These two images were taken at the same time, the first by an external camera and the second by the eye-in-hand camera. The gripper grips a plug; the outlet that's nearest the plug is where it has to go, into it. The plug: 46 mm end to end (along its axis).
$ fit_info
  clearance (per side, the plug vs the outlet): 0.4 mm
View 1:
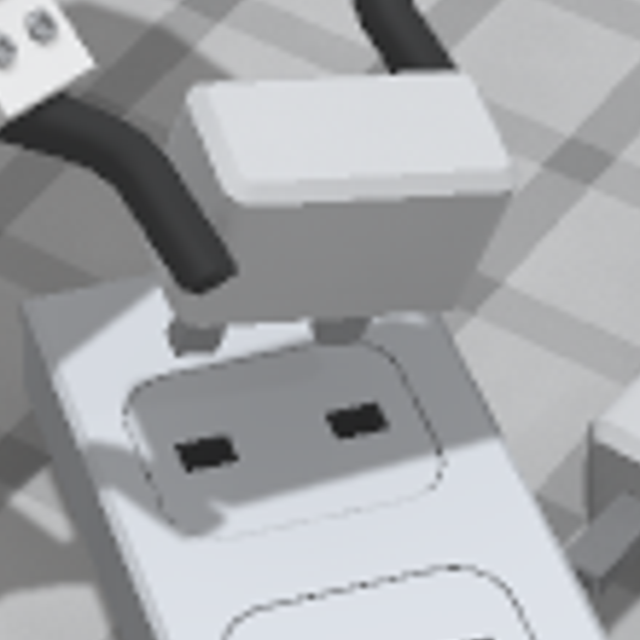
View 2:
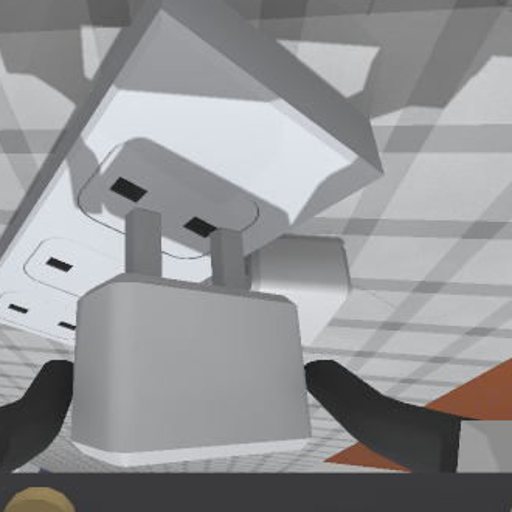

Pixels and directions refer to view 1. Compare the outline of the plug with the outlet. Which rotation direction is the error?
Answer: Counterclockwise

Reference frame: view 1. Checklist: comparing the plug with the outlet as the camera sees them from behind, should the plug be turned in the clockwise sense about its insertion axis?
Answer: Yes

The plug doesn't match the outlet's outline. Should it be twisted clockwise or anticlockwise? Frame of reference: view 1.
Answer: clockwise

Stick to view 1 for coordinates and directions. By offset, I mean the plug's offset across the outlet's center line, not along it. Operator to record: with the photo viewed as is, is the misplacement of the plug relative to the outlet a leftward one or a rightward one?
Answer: Leftward

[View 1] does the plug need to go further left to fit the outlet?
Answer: no

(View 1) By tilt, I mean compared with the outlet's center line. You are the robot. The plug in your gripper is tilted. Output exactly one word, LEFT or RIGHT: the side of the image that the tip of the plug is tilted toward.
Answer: LEFT

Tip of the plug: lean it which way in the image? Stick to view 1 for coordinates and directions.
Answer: Right

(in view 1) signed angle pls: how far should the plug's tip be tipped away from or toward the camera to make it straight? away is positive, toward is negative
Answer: -4.6°

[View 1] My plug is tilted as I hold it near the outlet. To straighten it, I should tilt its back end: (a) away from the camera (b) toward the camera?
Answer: a

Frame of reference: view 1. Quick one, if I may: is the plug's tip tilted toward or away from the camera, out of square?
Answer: Away

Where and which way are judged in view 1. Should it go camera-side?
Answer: Yes.

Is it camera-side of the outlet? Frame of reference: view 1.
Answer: No.

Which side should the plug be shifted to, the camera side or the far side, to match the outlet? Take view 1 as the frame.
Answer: The camera side, 9.0 mm.

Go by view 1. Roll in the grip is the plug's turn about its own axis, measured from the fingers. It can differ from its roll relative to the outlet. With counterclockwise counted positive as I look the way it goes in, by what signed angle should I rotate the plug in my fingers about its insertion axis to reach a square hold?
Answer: 28.7°
